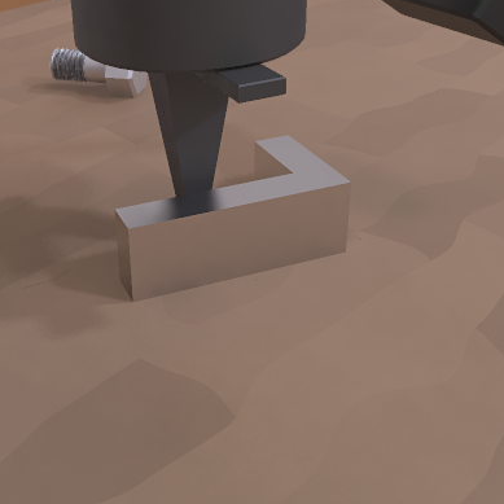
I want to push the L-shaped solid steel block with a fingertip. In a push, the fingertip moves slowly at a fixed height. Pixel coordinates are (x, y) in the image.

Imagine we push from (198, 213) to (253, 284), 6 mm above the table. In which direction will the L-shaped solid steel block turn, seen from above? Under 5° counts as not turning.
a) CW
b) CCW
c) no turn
b
